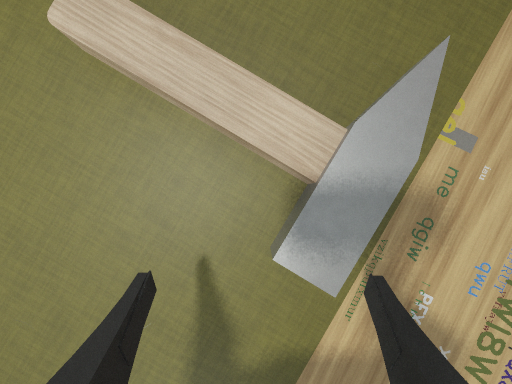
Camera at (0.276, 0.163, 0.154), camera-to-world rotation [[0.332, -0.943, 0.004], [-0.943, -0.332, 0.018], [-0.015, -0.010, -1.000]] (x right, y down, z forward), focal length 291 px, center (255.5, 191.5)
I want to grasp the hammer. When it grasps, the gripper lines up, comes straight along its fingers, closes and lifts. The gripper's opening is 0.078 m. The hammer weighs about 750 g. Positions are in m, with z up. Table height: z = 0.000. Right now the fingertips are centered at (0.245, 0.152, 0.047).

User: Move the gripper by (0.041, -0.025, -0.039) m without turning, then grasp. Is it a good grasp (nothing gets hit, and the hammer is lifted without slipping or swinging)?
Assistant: Yes.

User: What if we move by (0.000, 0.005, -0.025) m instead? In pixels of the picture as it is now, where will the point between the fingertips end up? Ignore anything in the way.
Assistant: (248, 261)

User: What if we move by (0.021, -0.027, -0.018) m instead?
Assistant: (336, 244)

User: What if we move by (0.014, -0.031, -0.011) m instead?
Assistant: (344, 266)

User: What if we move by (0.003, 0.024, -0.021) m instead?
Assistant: (209, 243)

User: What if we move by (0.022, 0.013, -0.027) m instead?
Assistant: (248, 210)

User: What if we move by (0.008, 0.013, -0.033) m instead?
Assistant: (240, 236)

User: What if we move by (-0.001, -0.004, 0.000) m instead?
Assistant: (270, 287)
